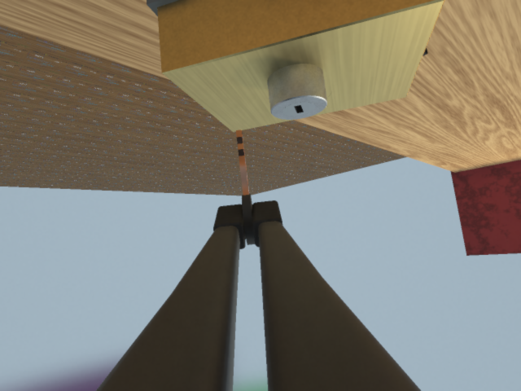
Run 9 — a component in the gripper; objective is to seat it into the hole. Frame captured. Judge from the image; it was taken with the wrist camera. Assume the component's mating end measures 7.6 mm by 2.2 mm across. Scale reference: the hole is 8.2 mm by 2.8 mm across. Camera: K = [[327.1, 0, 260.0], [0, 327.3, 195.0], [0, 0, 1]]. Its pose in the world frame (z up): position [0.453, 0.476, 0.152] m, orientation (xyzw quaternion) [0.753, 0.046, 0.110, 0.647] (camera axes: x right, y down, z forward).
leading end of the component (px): (238, 130)
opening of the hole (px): (298, 109)
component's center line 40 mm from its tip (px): (250, 232)
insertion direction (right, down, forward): [-0.11, -0.98, 0.14]
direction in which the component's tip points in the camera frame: [-0.12, -0.99, 0.06]
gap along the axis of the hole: 8.7 mm
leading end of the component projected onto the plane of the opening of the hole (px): (236, 109)
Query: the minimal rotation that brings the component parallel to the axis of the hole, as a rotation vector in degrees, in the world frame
[-4, -2, 0]
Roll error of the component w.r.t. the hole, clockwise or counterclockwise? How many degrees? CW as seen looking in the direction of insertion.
clockwise, 14.8°
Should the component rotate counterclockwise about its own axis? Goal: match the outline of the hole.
yes
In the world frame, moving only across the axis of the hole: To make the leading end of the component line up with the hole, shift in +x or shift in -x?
+x
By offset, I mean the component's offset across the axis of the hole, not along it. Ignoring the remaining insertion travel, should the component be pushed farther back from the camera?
Yes.
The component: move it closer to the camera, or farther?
Farther
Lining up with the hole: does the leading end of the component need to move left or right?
right
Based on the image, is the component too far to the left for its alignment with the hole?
Yes
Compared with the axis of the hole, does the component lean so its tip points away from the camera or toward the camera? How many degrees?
toward, 4.6°
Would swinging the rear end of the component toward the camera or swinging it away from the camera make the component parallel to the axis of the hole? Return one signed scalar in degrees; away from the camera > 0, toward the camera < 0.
-4.6
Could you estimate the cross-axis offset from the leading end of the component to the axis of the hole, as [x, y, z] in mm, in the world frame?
[26.1, -0.2, 0.0]
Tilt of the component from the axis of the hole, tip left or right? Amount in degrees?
left, 0.4°
